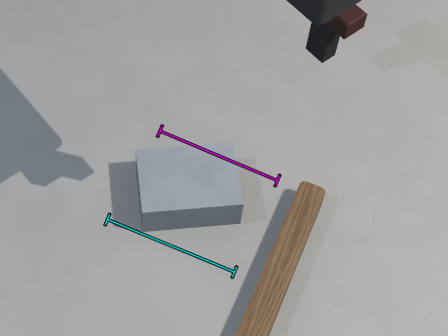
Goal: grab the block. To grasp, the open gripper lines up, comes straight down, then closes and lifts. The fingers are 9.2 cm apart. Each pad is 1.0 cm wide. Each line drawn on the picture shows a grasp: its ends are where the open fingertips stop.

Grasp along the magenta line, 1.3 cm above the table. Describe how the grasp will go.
It slips out as the fingers close.
